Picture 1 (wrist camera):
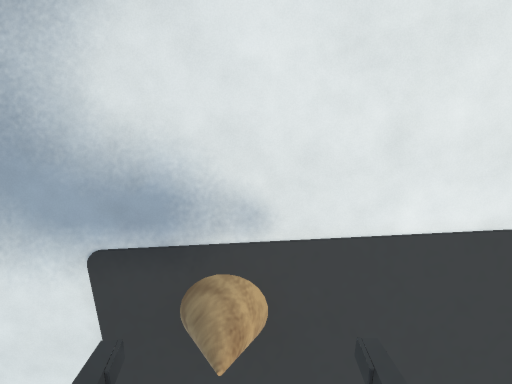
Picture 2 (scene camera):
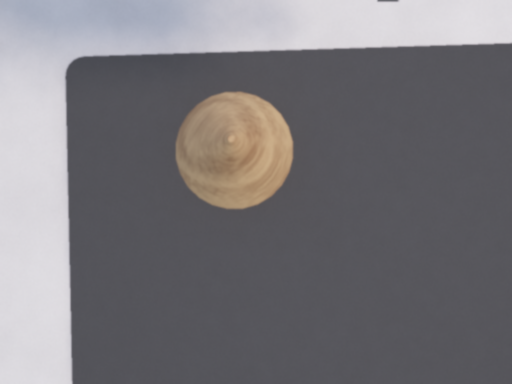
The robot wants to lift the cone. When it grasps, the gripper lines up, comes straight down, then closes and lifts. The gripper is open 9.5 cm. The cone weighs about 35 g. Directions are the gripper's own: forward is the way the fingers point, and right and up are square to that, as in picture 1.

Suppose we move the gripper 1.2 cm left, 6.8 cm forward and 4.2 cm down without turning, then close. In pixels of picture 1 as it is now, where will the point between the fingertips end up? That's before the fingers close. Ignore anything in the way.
[221, 323]

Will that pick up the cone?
No
